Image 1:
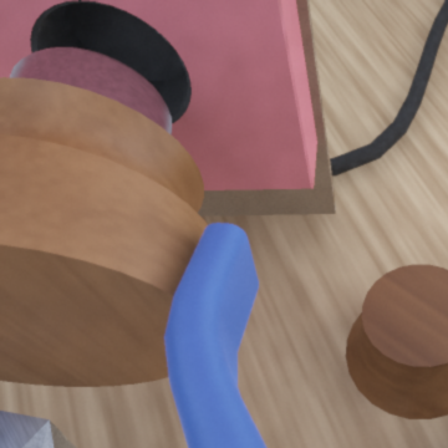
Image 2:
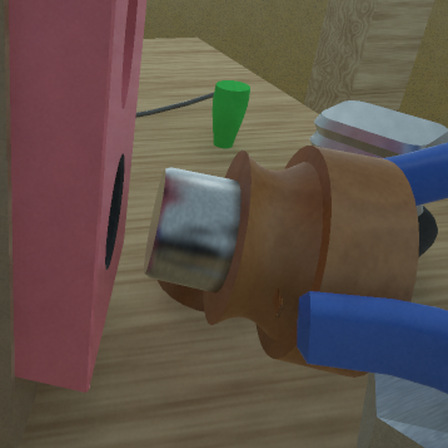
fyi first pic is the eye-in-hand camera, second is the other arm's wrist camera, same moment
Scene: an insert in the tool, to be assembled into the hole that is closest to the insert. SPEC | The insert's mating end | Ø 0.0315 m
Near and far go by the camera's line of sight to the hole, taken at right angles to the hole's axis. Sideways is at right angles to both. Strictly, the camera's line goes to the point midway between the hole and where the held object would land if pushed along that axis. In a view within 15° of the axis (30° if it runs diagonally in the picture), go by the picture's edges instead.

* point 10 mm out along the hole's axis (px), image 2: [150, 216]
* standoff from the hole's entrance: 11.3 mm
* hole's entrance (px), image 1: [114, 73]
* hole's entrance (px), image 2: [115, 211]
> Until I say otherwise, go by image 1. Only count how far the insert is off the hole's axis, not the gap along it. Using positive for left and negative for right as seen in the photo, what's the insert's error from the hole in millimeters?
+0.8 mm
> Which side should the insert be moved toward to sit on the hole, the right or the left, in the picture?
right
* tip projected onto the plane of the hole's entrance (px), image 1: [109, 74]
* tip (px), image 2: [154, 220]
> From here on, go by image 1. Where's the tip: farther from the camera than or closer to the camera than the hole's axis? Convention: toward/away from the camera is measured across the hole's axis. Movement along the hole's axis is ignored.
farther
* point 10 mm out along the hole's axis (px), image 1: [103, 100]
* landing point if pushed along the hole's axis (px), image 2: [114, 214]
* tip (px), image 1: [96, 105]
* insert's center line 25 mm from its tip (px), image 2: [244, 240]
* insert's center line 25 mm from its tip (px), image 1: [72, 195]
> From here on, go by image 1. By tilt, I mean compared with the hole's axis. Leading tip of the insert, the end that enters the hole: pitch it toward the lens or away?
Away
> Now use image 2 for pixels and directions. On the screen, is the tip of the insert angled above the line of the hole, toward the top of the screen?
Yes
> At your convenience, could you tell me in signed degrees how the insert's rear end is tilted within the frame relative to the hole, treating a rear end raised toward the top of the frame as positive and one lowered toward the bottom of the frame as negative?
-3.5°
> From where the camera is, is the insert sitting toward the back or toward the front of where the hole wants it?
front
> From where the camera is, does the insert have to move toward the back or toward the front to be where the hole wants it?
back
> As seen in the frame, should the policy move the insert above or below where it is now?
Above
